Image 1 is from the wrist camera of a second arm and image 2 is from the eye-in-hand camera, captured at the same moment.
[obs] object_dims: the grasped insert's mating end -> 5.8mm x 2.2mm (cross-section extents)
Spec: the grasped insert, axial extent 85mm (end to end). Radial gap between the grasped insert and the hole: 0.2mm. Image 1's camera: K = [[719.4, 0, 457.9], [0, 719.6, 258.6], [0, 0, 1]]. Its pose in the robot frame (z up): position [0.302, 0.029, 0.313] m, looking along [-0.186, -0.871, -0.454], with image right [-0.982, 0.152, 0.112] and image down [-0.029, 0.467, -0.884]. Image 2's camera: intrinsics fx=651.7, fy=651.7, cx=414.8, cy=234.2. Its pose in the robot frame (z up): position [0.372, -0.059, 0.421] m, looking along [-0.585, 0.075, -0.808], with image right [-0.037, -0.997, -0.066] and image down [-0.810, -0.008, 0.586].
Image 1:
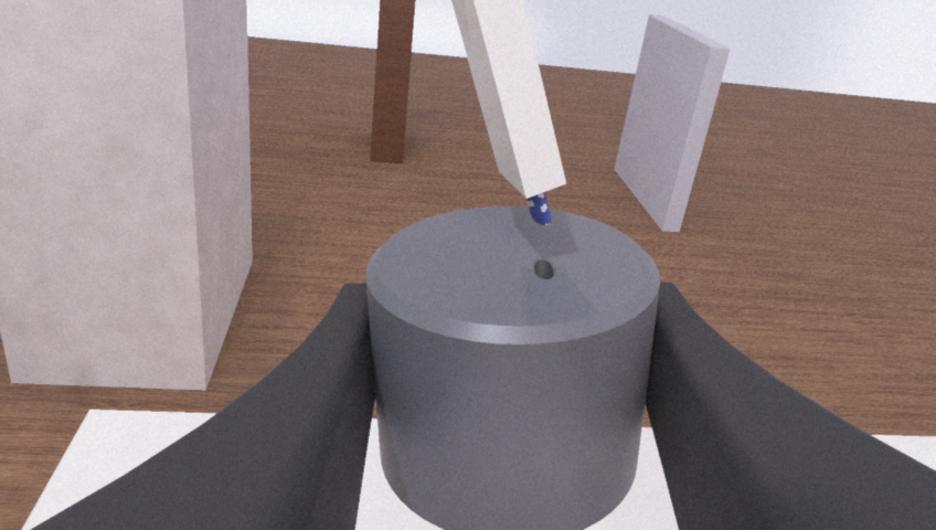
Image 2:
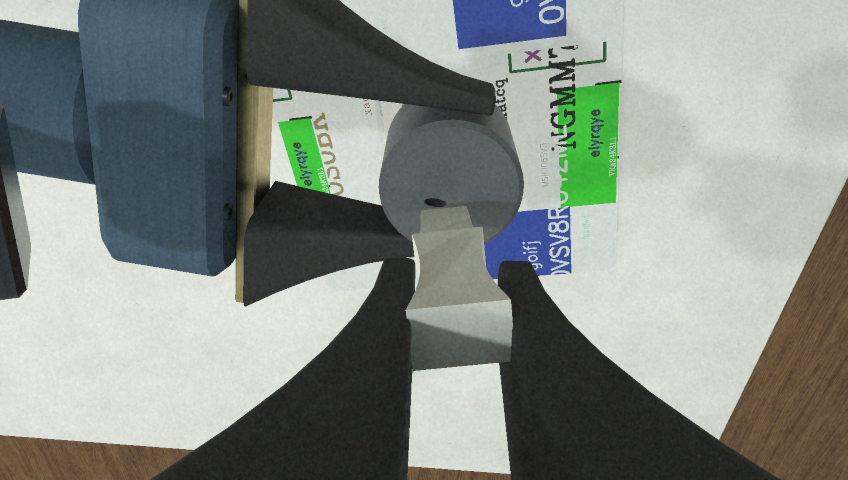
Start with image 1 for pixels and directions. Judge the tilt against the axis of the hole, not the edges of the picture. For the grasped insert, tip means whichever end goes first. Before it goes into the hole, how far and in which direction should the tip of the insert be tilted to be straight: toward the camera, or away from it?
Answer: 3.0° toward the camera

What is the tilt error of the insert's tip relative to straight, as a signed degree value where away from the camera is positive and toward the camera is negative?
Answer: +3.0°
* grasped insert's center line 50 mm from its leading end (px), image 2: (451, 266)
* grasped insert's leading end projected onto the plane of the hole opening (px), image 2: (443, 203)
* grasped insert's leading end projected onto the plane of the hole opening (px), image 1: (539, 260)

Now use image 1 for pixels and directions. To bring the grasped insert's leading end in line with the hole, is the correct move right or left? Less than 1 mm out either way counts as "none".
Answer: none

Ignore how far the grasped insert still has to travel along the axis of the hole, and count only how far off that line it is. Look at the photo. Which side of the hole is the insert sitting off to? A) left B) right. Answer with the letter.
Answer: A
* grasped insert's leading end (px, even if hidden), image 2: (443, 213)
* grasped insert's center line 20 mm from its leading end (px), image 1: (502, 69)

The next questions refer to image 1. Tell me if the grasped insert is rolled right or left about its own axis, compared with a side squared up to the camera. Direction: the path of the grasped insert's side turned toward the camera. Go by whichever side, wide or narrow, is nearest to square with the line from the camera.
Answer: right

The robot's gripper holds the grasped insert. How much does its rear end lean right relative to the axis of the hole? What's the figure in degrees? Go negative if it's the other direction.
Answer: -15.1

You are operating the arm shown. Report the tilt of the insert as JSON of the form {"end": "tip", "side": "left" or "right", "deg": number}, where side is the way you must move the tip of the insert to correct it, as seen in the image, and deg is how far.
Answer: {"end": "tip", "side": "left", "deg": 15.1}
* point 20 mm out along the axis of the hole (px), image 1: (550, 119)
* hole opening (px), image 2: (435, 203)

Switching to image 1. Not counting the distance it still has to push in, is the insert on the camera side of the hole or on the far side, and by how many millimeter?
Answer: On the far side, 2.1 mm.

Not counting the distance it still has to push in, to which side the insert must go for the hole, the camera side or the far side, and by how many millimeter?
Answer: To the camera side, 2.1 mm.

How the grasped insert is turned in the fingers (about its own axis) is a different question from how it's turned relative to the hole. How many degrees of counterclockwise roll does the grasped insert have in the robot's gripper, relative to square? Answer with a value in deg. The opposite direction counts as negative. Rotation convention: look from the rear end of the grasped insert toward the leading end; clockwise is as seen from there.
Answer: 7.4
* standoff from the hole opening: 6.3 mm
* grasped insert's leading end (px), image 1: (541, 217)
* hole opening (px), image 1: (543, 267)

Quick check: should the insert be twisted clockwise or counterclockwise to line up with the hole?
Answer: clockwise

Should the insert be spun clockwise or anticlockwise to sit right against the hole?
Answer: clockwise
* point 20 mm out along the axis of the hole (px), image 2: (435, 238)
